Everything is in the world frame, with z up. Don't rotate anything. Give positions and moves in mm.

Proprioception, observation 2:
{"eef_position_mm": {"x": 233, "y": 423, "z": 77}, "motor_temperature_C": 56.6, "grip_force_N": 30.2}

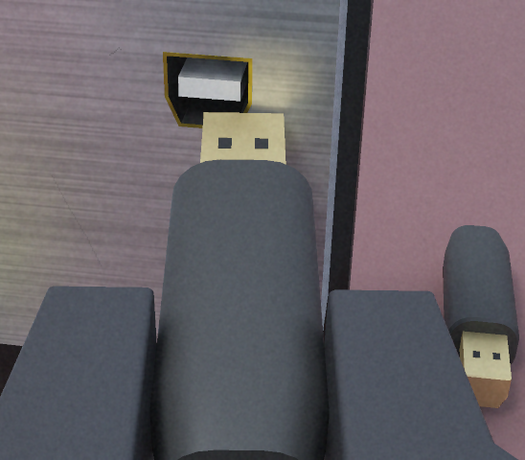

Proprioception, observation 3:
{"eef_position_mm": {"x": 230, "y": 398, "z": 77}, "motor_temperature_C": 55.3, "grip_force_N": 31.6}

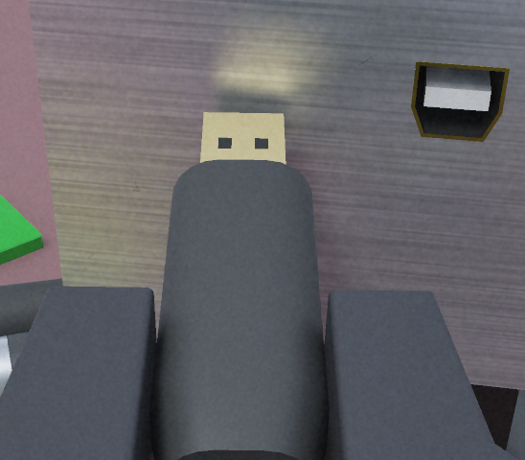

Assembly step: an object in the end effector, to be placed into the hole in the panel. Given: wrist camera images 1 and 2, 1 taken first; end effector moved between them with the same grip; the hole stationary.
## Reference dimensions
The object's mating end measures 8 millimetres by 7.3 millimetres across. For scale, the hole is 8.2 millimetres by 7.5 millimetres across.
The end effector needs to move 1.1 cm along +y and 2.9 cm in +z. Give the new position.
{"x": 230, "y": 409, "z": 106}
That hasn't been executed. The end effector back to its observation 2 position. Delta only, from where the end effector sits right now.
{"x": 3, "y": 25, "z": 0}
